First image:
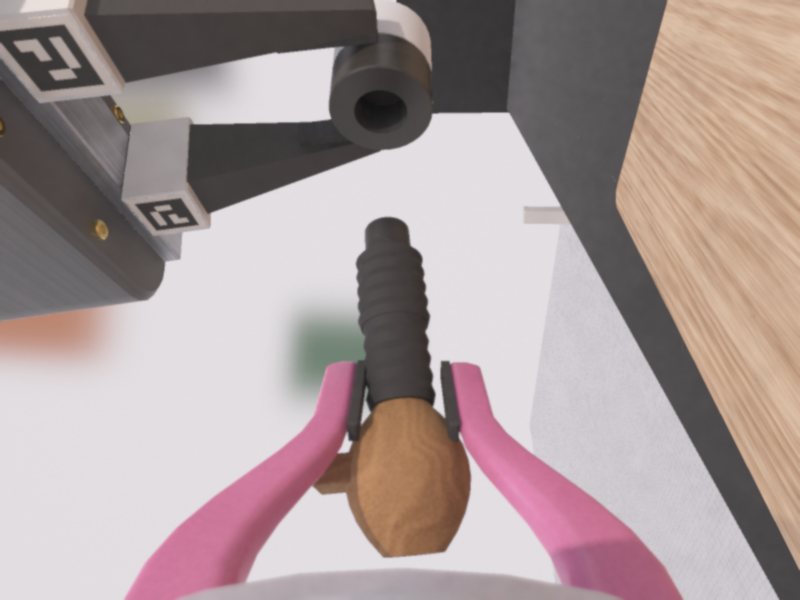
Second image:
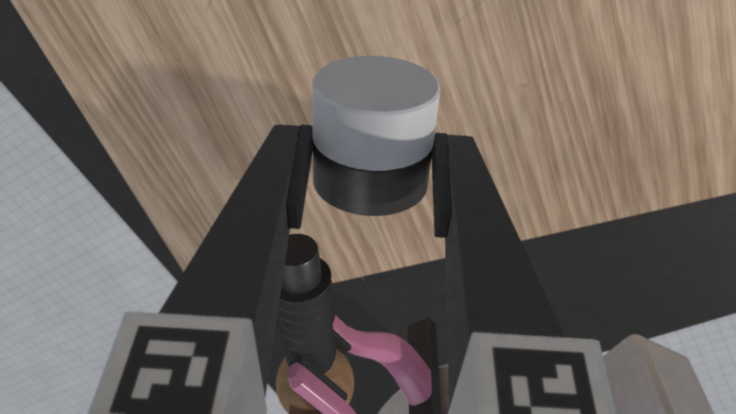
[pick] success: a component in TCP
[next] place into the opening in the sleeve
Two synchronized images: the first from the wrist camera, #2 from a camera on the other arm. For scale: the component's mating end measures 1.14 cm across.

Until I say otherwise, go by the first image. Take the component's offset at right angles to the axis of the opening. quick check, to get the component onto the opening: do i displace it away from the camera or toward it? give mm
toward the camera, 17.1 mm

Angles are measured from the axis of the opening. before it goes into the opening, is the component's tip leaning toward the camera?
no

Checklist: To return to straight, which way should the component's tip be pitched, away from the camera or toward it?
The tip should be pitched 4.4° toward the camera.

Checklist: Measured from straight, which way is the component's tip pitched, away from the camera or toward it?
The tip is pitched 4.4° away from the camera.

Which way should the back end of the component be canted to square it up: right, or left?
It should be canted left.

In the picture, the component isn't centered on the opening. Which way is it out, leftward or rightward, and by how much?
Rightward, 2.2 mm
